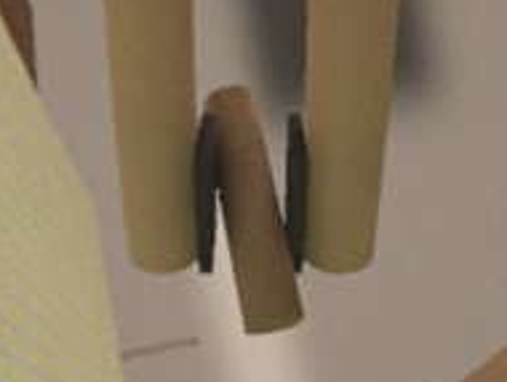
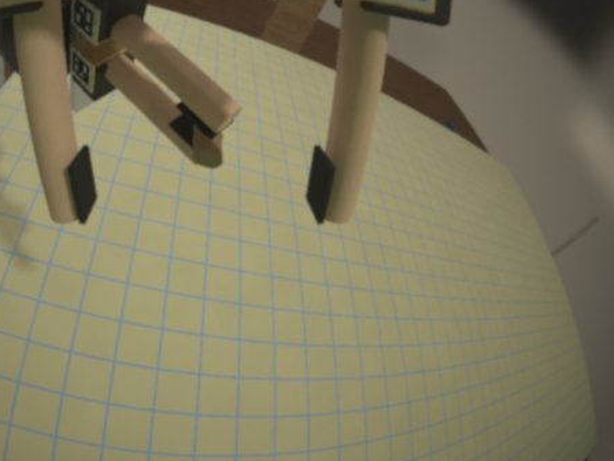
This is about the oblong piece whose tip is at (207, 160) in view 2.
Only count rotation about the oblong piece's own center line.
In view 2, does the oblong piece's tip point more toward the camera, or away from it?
toward

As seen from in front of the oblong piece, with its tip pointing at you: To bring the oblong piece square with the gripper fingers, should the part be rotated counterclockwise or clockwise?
counterclockwise
